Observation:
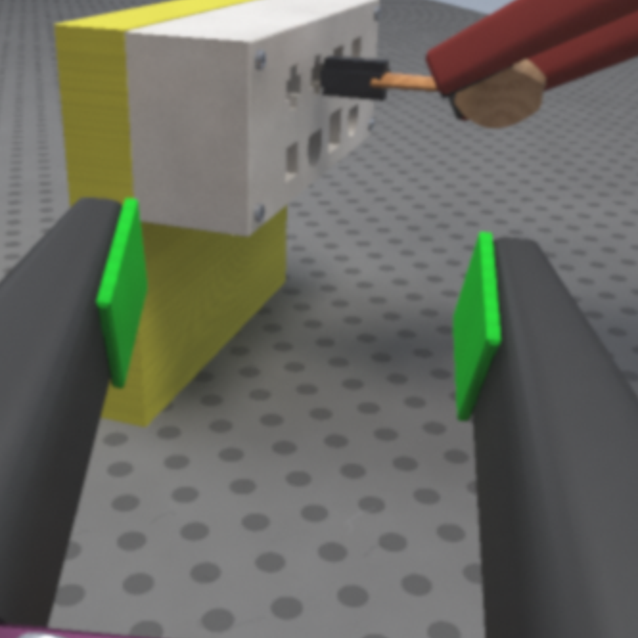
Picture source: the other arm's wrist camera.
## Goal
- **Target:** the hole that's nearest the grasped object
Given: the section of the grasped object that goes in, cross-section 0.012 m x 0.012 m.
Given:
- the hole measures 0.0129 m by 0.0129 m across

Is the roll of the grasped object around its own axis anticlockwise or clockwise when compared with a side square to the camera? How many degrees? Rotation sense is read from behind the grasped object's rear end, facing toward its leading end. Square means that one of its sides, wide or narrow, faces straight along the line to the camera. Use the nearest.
anticlockwise, 10 deg
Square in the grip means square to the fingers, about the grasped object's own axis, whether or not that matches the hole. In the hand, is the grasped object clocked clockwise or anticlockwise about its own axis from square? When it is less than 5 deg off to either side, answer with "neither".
anticlockwise
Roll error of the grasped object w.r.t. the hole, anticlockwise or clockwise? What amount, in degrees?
0 deg
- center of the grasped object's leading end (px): (325, 75)
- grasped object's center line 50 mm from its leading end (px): (481, 88)
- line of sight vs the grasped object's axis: 73 deg
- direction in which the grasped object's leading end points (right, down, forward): [-0.94, -0.16, 0.29]
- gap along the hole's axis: 2.7 mm
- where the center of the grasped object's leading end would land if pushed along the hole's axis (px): (317, 74)
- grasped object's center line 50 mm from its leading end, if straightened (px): (481, 88)
